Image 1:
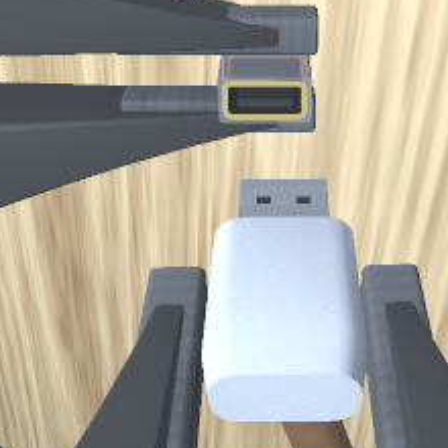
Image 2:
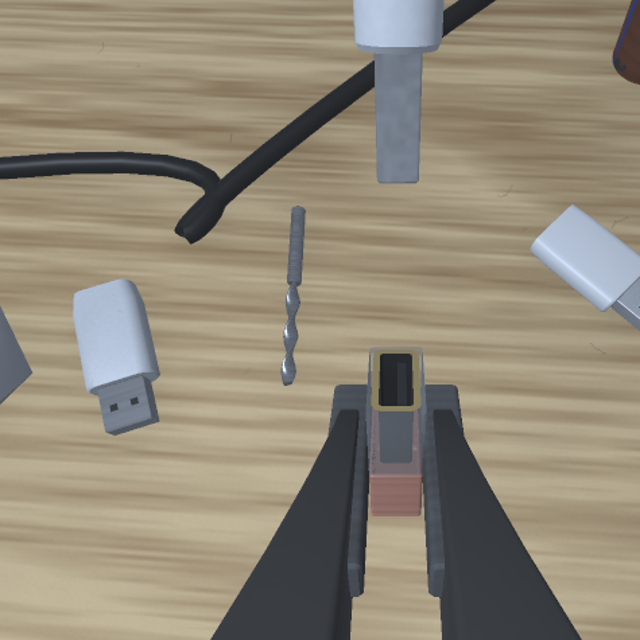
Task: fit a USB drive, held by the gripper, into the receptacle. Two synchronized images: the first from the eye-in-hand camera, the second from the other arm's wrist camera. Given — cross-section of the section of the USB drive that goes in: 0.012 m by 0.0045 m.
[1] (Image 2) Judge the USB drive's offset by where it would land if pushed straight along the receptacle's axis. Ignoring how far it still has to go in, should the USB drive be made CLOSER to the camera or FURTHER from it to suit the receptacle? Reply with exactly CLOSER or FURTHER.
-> CLOSER
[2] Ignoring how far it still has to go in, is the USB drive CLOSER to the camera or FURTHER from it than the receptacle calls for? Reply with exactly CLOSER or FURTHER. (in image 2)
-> FURTHER
